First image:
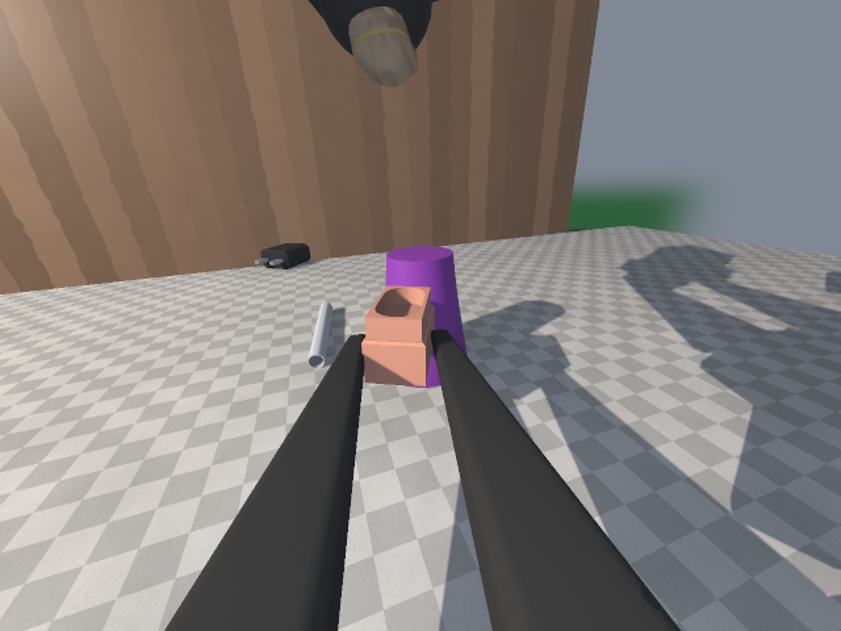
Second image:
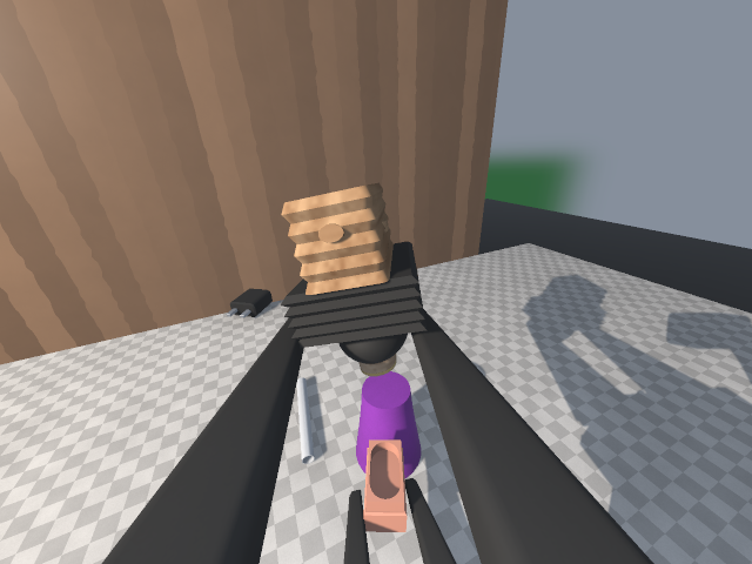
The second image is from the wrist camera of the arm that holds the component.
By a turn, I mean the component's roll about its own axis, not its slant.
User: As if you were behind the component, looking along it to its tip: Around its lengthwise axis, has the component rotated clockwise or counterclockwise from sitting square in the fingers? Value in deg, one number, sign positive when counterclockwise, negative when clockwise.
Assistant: -9
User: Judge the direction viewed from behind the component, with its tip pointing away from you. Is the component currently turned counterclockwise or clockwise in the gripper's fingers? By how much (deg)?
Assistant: clockwise, 9°
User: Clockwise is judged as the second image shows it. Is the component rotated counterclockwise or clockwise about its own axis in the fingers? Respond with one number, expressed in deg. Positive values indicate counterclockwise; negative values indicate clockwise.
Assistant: -9
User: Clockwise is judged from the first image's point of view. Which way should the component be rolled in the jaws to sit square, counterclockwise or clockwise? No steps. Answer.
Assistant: clockwise
